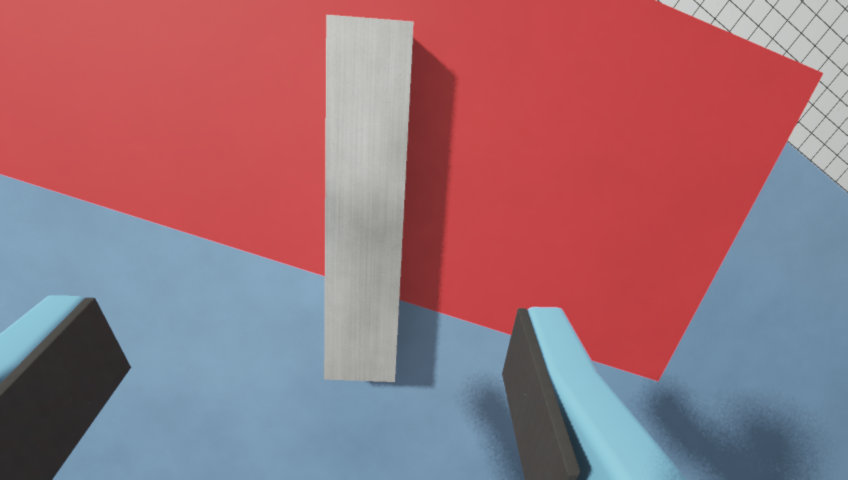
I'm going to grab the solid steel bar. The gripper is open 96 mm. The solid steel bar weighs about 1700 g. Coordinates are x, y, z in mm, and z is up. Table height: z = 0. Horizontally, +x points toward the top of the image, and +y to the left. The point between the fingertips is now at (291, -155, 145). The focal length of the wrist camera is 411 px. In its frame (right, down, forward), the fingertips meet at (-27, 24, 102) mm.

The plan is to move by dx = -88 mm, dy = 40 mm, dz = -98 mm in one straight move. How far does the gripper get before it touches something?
All the way

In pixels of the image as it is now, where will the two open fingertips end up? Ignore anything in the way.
(197, 403) and (382, 406)

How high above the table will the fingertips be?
47 mm

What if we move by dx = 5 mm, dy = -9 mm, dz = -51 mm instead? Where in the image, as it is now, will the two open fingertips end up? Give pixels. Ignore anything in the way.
(236, 256) and (500, 264)

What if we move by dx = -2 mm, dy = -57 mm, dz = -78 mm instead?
(377, 252) and (594, 259)

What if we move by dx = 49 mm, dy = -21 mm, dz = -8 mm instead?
(195, 125) and (595, 142)

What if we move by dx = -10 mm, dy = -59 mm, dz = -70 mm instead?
(381, 276) and (606, 282)

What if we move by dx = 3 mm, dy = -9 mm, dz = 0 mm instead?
(150, 322) and (543, 331)

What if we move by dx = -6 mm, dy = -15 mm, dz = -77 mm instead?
(278, 263) and (499, 269)

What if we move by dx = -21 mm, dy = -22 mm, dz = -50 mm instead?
(278, 323) and (531, 329)
